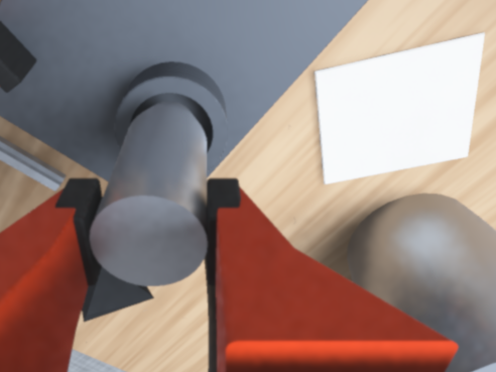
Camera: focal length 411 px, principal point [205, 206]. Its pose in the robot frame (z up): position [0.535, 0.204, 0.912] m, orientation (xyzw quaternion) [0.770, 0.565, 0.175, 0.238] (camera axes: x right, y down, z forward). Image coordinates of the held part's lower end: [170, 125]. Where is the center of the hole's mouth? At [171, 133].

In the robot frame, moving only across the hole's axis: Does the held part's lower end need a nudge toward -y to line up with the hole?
Yes

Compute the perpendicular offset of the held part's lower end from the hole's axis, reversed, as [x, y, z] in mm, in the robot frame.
[3.6, -0.9, 0.0]

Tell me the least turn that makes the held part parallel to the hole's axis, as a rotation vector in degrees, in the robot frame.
[0, 0, 0]

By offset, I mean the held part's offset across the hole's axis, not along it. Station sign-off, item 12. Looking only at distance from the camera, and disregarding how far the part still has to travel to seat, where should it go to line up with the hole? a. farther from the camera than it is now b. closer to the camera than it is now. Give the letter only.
a

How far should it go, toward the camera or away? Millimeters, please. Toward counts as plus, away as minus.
-3.6 mm

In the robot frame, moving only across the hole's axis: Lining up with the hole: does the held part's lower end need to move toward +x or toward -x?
+x
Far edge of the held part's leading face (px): [166, 148]
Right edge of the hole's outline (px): [212, 141]
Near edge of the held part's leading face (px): [174, 101]
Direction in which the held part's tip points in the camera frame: [0.00, -0.56, 0.83]
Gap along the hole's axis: 1.7 mm
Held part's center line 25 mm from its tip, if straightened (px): [163, 160]
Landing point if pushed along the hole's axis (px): [170, 123]
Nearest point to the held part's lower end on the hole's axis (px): [171, 135]
